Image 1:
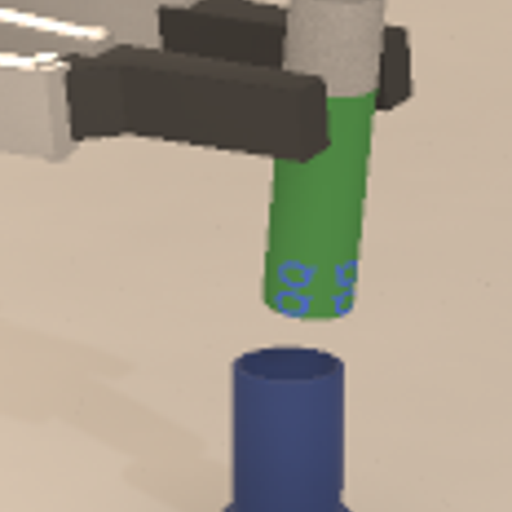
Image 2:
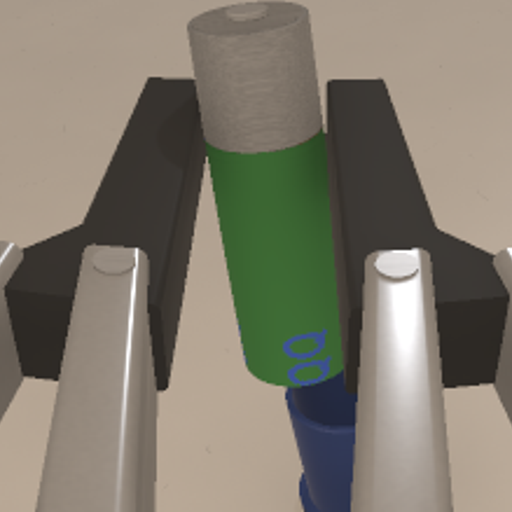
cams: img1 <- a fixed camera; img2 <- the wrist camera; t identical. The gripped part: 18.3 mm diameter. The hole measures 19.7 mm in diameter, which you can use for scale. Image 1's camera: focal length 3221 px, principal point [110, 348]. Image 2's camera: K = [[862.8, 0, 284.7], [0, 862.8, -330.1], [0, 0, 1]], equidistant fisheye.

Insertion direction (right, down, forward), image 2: [0.15, 0.99, 0.00]
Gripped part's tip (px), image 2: [299, 356]
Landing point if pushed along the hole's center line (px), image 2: [307, 394]

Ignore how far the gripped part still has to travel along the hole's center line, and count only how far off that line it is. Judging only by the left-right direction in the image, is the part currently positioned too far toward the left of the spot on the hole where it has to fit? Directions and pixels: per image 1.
No
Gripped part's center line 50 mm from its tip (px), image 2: [260, 107]
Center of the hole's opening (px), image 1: [288, 364]
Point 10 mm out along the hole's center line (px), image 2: [341, 352]
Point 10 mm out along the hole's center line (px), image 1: [288, 315]
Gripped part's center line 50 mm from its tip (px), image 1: [331, 62]
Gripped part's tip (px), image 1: [307, 303]

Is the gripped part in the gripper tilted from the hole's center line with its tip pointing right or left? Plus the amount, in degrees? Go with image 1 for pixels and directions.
Left, 4.7°

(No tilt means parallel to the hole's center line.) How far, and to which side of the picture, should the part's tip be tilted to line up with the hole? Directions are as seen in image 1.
4.7° to the right
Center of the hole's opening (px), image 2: [348, 388]
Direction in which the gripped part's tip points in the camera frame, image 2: [0.12, 0.99, -0.12]

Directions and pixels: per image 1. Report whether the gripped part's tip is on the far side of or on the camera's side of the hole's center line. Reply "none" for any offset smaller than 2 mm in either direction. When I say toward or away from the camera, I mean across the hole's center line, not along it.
Far side
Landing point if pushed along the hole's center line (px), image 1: [307, 354]

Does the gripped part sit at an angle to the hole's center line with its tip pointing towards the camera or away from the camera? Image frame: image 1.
Away
